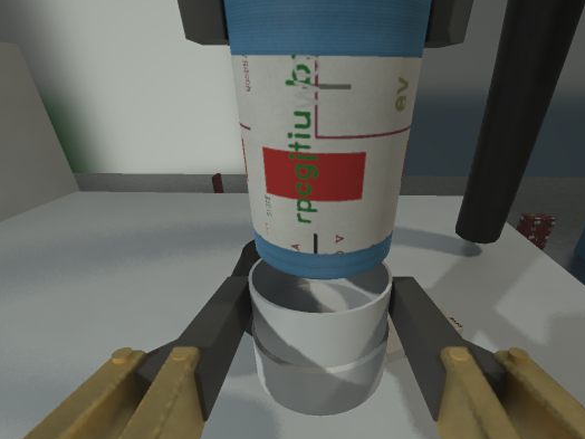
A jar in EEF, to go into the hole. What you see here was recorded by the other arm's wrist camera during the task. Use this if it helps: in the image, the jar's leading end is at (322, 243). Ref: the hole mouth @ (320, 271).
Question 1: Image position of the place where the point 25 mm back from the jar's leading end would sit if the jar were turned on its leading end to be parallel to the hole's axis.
(323, 178)
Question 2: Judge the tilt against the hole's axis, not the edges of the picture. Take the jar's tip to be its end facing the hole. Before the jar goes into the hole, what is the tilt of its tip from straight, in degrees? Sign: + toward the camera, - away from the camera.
-6°
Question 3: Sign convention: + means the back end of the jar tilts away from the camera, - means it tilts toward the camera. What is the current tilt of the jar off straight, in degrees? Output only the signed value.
-6
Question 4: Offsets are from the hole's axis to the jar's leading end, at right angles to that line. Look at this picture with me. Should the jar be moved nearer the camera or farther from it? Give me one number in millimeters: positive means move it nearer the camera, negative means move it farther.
-2.8 mm
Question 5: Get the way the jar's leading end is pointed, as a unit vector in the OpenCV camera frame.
[-0.01, 0.82, 0.57]
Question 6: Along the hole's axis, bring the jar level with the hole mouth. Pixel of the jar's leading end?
(322, 274)
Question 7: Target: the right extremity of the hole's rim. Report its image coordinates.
(387, 271)
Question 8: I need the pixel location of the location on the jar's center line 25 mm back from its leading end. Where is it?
(324, 180)
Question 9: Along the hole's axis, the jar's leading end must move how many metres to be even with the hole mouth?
0.0144 m
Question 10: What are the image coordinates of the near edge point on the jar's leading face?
(322, 279)
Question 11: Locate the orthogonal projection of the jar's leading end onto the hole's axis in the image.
(320, 240)
